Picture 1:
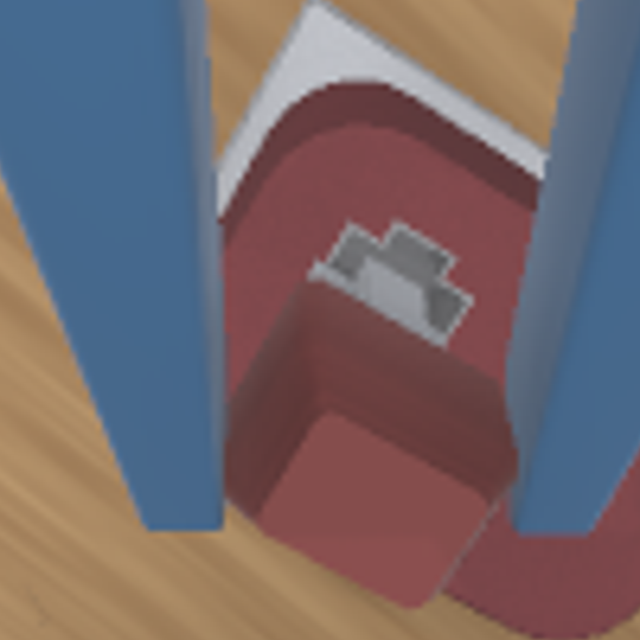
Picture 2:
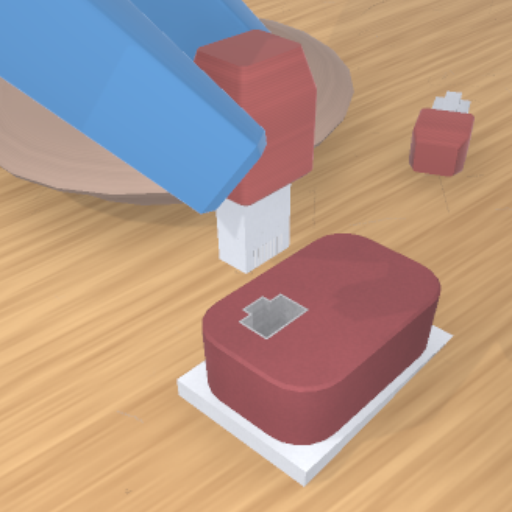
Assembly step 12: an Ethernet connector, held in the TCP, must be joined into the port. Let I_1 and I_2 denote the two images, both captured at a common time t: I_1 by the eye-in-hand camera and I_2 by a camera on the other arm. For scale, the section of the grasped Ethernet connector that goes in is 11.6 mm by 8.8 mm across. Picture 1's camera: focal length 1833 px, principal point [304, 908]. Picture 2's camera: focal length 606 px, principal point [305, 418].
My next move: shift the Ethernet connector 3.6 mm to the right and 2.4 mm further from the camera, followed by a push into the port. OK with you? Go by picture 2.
Yes. It's already straight, so go ahead.
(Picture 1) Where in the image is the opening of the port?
[388, 299]
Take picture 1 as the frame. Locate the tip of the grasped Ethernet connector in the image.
[358, 331]
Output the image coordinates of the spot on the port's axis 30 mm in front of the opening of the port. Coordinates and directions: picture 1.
[404, 433]
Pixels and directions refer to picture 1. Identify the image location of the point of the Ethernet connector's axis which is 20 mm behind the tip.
[366, 429]
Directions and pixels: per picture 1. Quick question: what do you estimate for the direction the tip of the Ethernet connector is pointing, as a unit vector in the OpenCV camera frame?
[0.00, -0.60, 0.80]
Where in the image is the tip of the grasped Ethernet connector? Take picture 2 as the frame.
[254, 253]
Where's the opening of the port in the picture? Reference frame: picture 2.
[274, 315]
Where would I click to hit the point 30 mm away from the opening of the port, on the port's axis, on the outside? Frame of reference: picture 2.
[274, 178]
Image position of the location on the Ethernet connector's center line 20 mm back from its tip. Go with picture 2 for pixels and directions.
[252, 146]
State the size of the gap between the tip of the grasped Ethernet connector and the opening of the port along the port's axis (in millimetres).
16.5
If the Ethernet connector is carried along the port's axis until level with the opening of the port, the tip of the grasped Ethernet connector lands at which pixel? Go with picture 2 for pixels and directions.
[256, 323]
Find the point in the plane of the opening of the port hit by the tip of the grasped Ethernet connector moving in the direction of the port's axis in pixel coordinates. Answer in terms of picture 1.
[353, 265]
